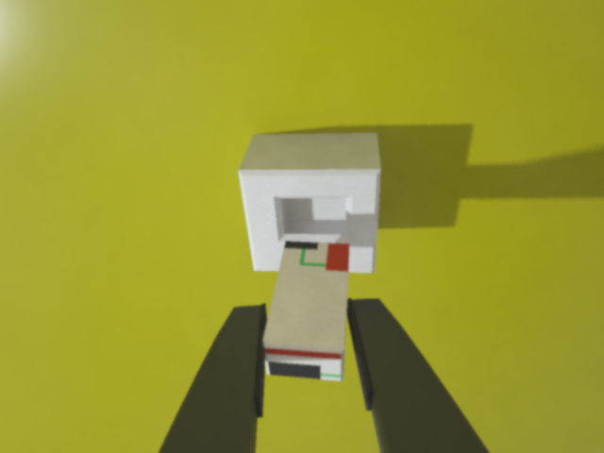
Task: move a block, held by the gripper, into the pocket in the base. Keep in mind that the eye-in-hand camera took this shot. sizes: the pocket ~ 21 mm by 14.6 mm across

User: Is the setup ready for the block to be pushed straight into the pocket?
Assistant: No. Tilt the block's rear end 3° towards the camera, pivoting on its tip. Move the block 0.003 m left and 0.005 m towards the camera. Then slide it straight in.

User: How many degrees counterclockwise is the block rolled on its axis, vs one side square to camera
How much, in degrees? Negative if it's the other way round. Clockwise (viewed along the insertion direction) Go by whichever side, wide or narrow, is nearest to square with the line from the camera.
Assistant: 6
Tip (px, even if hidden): (317, 256)
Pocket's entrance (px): (313, 220)
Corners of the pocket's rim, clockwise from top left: (280, 201), (345, 201), (345, 238), (283, 237)
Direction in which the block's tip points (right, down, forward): [0.12, -0.63, 0.77]
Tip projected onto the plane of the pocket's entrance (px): (320, 233)
